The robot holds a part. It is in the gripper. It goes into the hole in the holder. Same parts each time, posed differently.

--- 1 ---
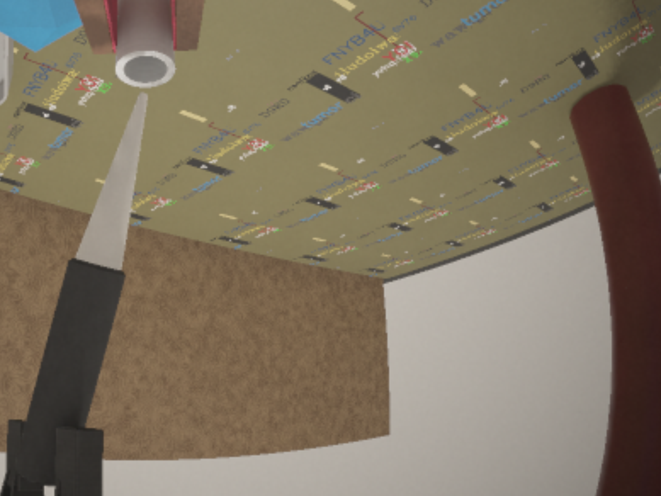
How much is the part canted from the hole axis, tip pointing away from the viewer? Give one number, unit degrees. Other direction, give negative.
-16

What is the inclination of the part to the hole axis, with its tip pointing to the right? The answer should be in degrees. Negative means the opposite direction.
14

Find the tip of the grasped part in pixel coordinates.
(143,94)

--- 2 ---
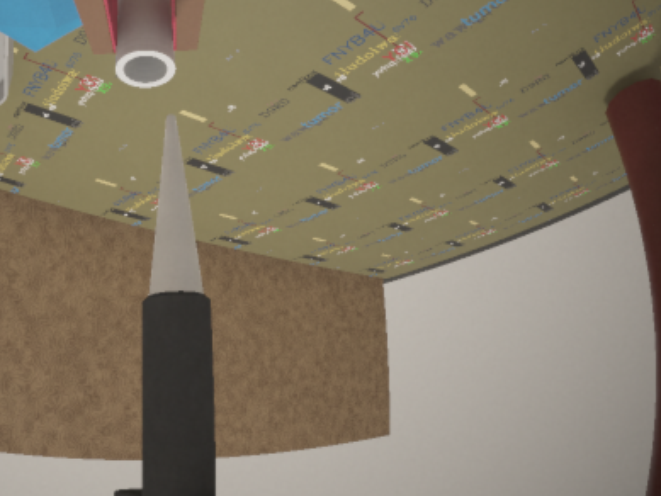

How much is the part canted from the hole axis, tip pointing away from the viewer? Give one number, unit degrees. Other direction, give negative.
0

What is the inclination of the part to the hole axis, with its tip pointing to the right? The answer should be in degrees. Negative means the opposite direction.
0

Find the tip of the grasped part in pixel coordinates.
(170,117)
